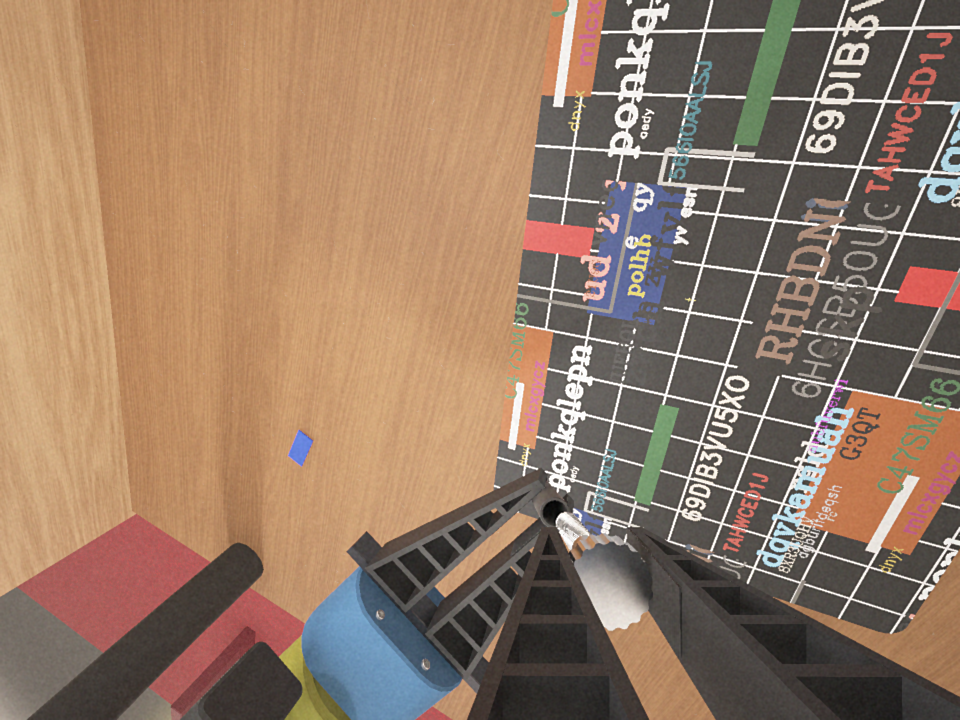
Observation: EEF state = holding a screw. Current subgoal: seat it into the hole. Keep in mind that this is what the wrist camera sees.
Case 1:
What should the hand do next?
Move the screw 4.3 mm left and 3.0 mm up in the image. Then push it straight in.

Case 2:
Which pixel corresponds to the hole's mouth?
[555, 513]

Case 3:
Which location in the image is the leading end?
[567, 523]

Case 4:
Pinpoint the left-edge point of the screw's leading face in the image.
[556, 523]

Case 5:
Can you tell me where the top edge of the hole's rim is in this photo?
[554, 500]

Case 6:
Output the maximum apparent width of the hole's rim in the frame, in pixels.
26 px

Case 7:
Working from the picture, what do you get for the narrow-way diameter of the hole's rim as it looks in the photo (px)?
25 px

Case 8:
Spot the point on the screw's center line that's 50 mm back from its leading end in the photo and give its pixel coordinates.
[597, 566]

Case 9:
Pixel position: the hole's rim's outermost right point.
[567, 513]

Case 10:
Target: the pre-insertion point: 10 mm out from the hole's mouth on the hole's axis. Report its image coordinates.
[558, 518]

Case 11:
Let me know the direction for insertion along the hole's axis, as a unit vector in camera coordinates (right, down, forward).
[0.01, 0.10, 0.99]

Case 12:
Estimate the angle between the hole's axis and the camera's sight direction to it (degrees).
16°

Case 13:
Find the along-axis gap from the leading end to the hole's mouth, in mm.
5.4 mm

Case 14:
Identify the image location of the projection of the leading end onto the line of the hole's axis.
[557, 516]

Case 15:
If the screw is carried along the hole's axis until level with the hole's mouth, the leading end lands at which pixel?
[564, 520]
